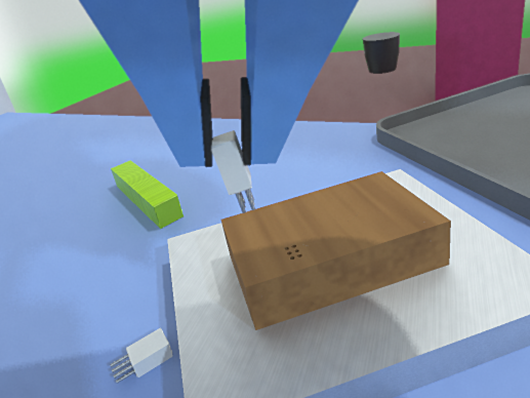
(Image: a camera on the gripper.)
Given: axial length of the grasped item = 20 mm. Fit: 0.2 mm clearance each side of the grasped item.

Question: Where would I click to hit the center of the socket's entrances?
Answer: [293, 251]
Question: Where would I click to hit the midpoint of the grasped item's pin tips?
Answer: [248, 206]
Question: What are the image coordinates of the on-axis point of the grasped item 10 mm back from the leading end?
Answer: [236, 173]
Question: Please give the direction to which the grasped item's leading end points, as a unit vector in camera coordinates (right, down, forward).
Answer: [0.33, 0.89, 0.30]
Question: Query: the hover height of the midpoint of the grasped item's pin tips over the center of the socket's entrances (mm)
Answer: 29 mm
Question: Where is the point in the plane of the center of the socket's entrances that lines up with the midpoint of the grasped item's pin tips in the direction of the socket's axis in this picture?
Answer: [266, 288]
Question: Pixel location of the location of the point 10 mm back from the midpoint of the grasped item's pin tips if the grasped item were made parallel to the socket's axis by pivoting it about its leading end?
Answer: [241, 173]
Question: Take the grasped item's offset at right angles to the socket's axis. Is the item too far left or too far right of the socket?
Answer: left
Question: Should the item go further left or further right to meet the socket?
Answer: right
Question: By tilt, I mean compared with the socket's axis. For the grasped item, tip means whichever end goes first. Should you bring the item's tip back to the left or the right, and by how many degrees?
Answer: The left, 8.1°
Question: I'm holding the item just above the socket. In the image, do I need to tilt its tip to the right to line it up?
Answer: No
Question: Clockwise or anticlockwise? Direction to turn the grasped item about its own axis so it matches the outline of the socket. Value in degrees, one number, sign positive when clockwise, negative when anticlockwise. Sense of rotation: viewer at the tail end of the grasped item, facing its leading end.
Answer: -11.9
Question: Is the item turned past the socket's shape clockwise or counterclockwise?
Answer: clockwise
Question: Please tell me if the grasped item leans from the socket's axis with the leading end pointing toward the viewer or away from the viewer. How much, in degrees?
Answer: toward, 5.1°
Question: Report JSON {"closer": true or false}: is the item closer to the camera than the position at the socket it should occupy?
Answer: {"closer": true}
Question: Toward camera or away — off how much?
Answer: 14 mm toward the camera.
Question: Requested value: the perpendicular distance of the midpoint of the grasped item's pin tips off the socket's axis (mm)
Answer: 17 mm
